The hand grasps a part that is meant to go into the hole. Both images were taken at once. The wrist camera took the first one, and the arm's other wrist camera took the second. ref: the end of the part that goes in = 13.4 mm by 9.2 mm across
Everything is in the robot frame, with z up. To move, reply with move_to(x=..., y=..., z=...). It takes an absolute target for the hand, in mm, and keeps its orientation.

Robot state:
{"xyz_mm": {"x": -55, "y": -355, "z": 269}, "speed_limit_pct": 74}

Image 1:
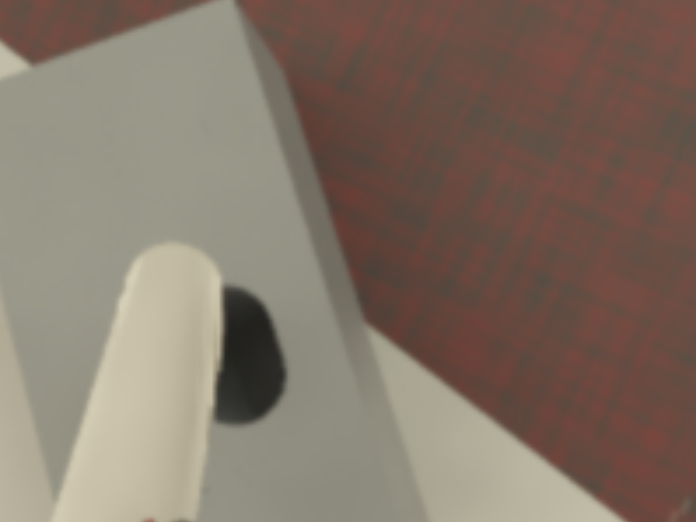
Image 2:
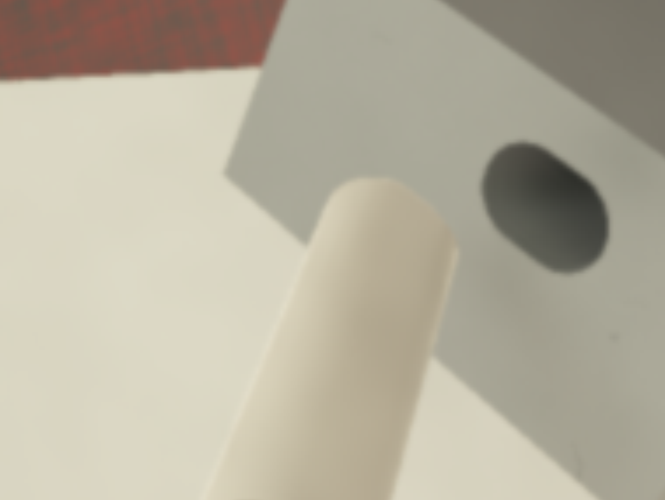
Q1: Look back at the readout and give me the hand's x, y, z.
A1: {"x": -55, "y": -355, "z": 269}

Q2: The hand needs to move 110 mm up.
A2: move_to(x=-55, y=-355, z=379)
